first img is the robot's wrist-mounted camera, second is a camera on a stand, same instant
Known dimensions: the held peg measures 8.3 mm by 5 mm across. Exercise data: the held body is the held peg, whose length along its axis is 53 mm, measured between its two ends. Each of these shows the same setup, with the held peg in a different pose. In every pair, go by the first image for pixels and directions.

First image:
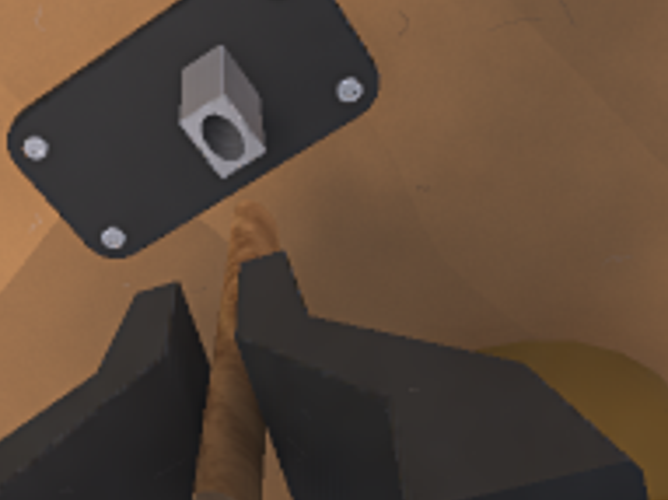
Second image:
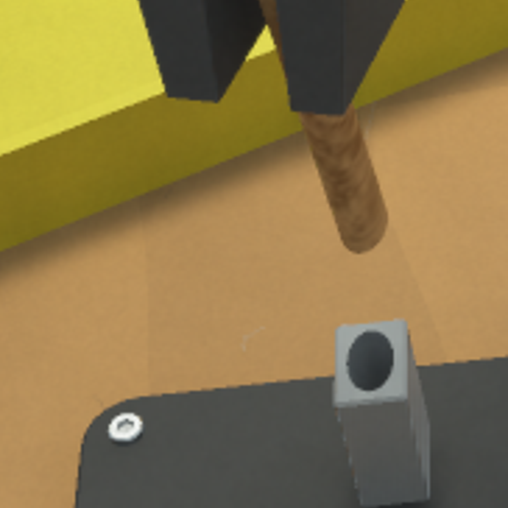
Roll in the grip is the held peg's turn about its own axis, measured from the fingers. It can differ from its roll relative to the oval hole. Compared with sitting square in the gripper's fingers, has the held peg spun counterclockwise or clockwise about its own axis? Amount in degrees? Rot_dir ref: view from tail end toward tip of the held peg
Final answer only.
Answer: Counterclockwise, 13°

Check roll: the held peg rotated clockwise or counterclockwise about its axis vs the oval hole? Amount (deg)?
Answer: Clockwise, 3°

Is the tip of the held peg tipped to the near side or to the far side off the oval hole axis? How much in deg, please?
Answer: Far side, 1°

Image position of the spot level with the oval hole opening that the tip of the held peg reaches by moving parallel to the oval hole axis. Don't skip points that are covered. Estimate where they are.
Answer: [249, 138]

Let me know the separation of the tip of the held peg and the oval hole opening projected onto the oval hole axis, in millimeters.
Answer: 26.0 mm

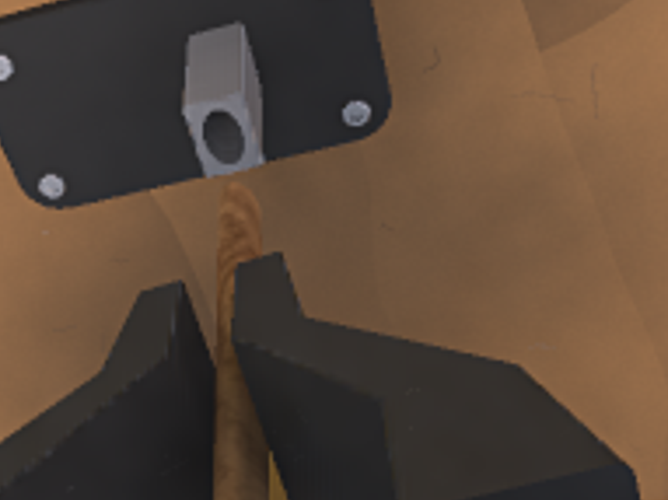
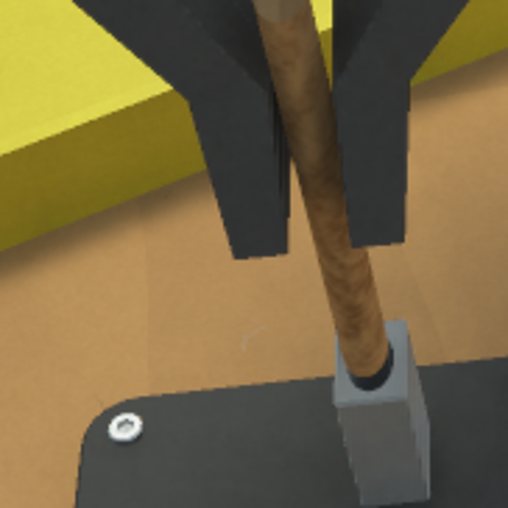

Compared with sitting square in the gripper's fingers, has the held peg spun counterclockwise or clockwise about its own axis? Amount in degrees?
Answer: 0°

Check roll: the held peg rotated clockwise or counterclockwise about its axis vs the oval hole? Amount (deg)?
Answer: Counterclockwise, 3°

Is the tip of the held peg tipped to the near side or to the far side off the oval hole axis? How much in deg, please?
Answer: 0°

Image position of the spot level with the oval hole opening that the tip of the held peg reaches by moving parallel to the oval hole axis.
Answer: [239, 168]

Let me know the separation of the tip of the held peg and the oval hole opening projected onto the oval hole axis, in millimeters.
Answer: 9.3 mm

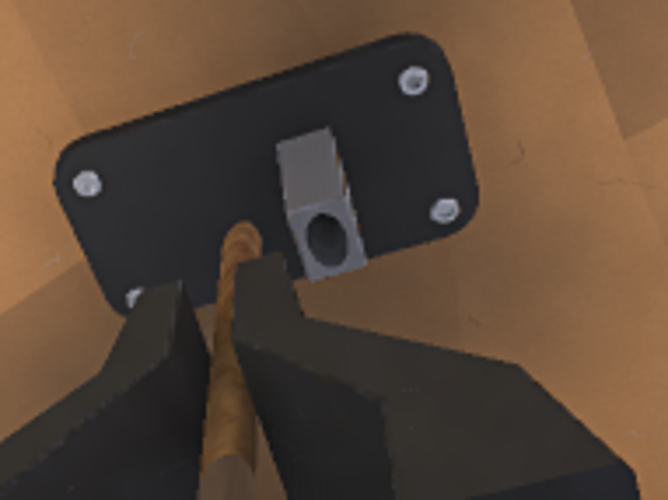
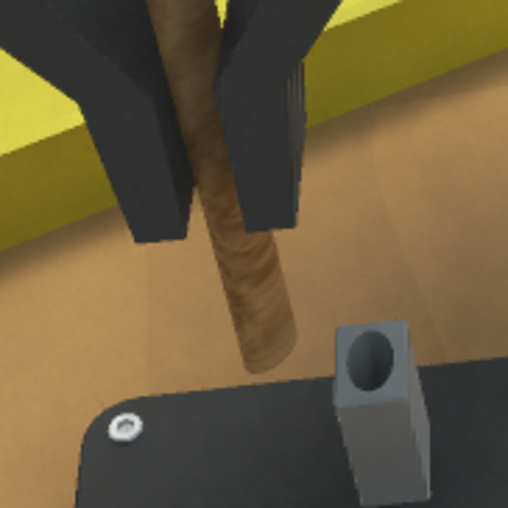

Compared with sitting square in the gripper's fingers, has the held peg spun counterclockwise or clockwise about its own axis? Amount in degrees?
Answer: Clockwise, 26°

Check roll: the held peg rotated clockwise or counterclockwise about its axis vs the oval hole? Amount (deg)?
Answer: Clockwise, 26°

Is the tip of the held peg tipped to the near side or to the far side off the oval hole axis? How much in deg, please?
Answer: Far side, 9°

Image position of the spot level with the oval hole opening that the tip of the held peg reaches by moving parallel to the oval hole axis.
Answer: [241, 248]

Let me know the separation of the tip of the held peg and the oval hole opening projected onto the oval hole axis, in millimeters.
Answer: 0.7 mm
